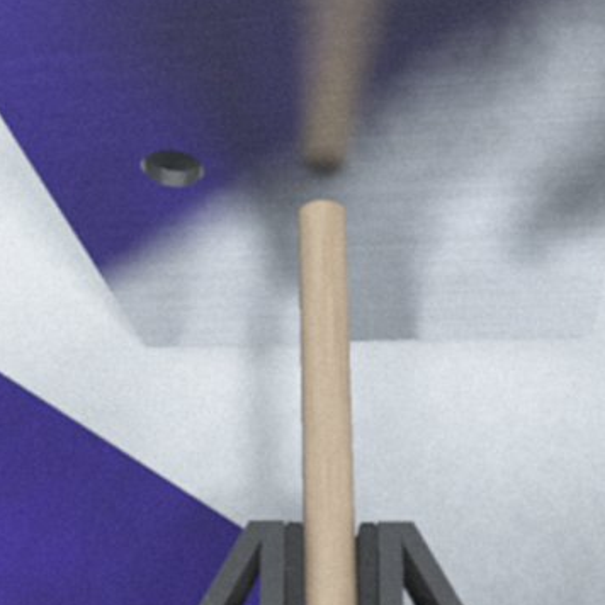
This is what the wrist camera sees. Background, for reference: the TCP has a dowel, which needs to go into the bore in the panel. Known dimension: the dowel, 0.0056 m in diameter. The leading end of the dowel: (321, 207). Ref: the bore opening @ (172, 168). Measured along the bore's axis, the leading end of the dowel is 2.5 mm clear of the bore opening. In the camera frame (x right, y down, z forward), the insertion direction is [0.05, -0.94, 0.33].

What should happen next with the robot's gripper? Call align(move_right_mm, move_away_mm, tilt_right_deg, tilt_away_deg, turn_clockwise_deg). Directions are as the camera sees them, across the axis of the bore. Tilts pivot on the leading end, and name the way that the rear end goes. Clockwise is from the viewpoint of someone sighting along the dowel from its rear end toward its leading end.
align(-17.6, -1.6, -3, -1, 0)
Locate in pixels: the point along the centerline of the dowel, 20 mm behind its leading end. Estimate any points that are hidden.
(325, 363)
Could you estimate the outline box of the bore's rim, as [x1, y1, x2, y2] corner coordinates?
[141, 149, 203, 186]
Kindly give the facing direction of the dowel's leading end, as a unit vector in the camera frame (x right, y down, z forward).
[-0.01, -0.95, 0.32]
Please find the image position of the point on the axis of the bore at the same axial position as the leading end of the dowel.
(170, 187)
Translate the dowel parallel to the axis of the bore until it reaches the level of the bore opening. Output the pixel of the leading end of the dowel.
(322, 189)
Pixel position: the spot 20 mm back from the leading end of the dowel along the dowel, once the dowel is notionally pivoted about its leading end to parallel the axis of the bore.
(315, 362)
